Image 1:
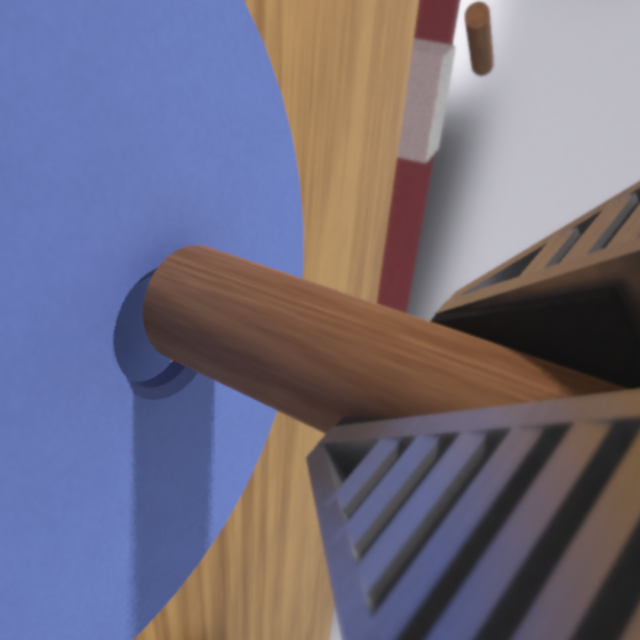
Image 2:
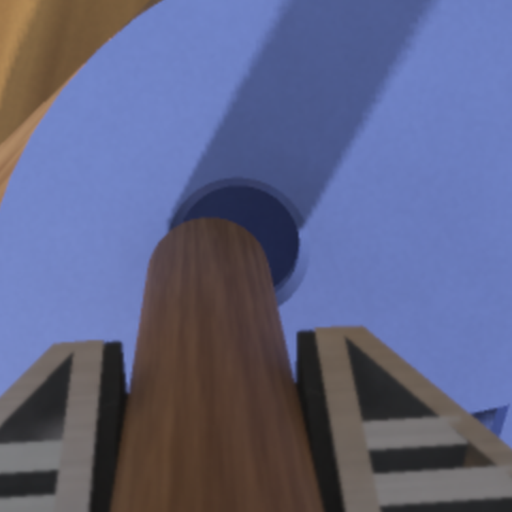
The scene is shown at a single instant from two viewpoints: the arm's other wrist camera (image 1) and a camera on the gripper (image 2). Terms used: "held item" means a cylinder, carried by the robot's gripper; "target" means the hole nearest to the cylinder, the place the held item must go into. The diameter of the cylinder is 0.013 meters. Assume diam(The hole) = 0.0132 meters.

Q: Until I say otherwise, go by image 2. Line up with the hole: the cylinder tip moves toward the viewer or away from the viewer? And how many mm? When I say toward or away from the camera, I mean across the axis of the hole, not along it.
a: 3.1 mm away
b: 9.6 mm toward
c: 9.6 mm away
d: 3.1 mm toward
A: d
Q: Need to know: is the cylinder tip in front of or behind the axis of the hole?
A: behind
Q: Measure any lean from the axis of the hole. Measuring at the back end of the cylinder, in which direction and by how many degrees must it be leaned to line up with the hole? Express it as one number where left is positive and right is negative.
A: +5°
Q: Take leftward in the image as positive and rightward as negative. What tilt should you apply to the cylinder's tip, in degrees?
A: -5°
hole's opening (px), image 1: (167, 333)
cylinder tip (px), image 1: (191, 303)
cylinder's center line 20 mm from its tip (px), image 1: (331, 361)
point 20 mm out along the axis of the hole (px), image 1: (312, 382)
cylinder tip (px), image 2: (208, 277)
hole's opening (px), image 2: (238, 248)
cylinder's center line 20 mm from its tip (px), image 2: (210, 354)
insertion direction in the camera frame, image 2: [0.04, -0.06, 1.00]
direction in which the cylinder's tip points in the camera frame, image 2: [-0.05, -0.06, 1.00]
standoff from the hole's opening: 2.1 mm
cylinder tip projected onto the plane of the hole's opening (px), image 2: (209, 271)
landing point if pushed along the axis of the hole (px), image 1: (177, 299)
